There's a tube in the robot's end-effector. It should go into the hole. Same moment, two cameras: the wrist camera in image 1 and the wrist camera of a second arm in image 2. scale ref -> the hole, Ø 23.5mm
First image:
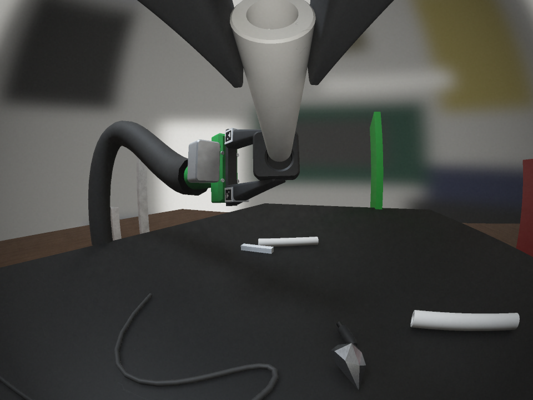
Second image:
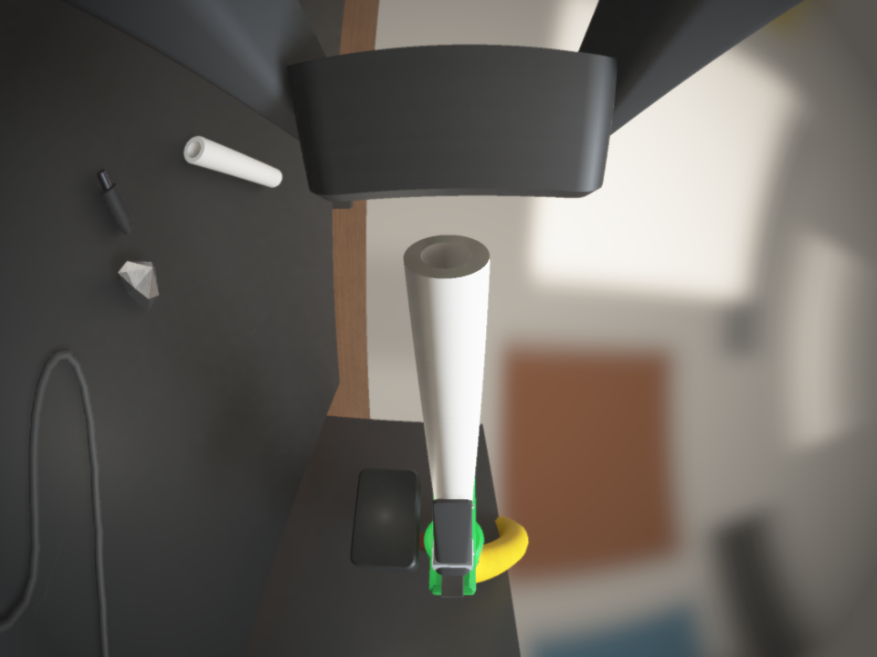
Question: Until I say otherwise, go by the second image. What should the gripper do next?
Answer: It's lined up and straight, so guide it straight in.
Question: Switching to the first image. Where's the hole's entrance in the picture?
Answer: (279, 156)
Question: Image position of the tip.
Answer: (279, 149)
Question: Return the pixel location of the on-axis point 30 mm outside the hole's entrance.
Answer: (279, 148)
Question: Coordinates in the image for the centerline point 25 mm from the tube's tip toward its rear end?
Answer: (279, 141)
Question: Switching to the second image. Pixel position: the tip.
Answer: (446, 254)
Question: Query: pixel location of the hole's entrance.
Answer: (438, 154)
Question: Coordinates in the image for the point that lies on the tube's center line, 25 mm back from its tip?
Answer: (449, 334)
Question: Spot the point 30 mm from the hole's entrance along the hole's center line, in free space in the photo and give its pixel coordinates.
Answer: (443, 278)
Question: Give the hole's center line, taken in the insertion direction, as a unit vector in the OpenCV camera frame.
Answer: [-0.04, -0.74, -0.67]
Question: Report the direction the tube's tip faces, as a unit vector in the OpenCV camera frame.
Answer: [-0.04, -0.74, -0.67]
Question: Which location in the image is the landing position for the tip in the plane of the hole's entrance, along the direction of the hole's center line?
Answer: (442, 154)
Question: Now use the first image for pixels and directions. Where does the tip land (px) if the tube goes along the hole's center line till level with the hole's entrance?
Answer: (279, 155)
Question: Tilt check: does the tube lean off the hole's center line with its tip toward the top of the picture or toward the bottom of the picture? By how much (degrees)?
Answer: 0 degrees
